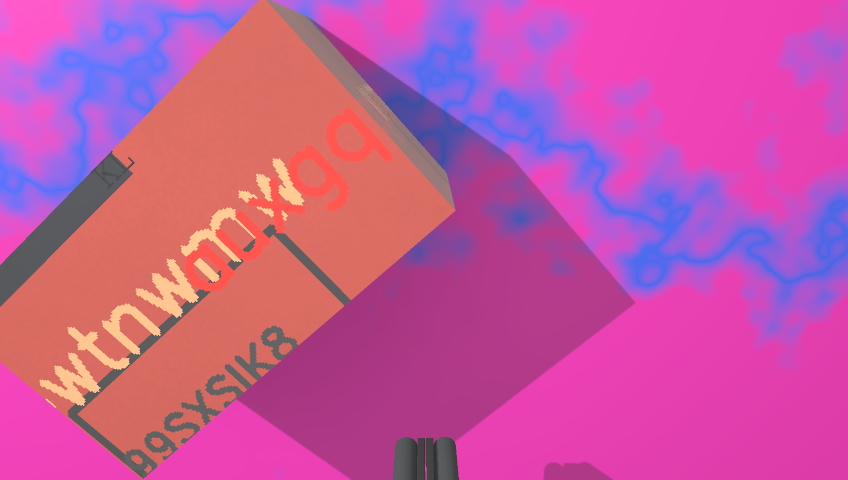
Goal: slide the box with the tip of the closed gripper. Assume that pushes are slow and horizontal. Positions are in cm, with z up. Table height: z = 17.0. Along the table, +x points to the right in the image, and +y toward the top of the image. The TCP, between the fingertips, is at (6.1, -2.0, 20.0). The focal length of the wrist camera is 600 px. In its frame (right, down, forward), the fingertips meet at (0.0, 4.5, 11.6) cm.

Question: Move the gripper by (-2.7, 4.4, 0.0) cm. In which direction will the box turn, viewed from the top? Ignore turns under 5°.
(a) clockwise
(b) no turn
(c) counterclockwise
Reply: c

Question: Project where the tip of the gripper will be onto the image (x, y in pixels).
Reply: (271, 255)
